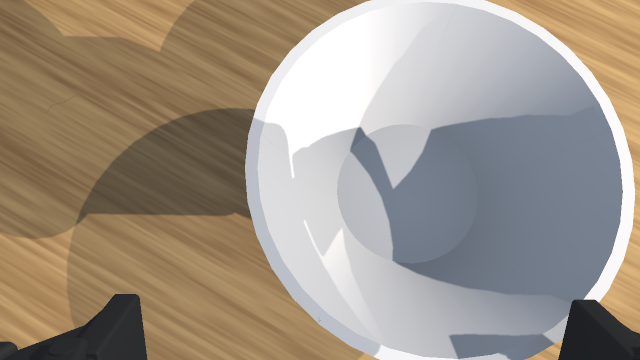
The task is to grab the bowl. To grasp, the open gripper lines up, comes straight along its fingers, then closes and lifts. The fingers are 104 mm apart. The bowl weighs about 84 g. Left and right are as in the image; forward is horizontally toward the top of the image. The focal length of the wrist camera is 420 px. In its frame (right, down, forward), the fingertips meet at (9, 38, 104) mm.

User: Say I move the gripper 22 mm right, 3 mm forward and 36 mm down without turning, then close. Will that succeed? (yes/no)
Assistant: no

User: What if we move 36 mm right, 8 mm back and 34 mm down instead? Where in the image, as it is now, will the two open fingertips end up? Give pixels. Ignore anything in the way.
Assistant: (296, 341) and (614, 344)

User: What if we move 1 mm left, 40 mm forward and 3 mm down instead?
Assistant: (156, 176) and (533, 182)

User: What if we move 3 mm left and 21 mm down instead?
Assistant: (162, 321) and (512, 325)
